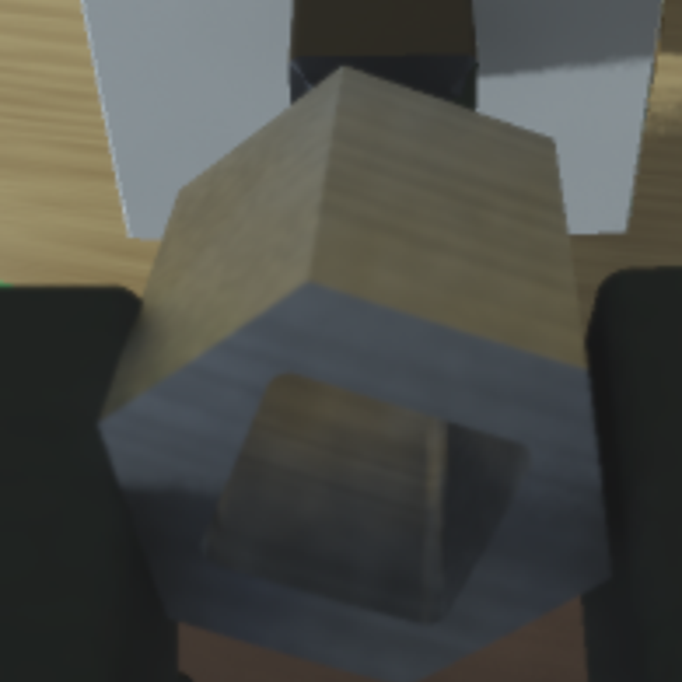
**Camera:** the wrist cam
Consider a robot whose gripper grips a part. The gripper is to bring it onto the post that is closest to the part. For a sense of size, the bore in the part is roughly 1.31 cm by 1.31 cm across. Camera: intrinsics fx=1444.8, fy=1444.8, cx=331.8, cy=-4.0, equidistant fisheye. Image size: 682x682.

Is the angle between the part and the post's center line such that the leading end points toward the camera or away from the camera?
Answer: away
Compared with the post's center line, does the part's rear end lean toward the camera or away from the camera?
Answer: toward
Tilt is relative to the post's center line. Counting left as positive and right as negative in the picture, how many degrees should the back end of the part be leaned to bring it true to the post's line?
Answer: -3°
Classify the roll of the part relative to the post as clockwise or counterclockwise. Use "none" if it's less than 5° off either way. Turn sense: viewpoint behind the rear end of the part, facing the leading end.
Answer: clockwise
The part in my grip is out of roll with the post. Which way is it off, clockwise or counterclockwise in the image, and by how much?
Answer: Clockwise, by 20°.
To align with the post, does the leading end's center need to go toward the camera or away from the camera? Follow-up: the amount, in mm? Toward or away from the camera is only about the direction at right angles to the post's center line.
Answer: away, 1.4 mm
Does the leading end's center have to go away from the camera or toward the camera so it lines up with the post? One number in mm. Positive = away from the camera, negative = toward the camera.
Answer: 1.4
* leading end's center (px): (383, 256)
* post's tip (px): (384, 143)
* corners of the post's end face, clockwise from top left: (303, 89), (463, 87), (459, 194), (311, 196)
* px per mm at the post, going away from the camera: 10.2
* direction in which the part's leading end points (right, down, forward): [0.07, -0.36, 0.93]
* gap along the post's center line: 11.1 mm
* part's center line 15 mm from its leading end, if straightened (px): (383, 462)
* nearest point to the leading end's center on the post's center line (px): (385, 270)
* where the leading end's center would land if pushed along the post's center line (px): (382, 129)
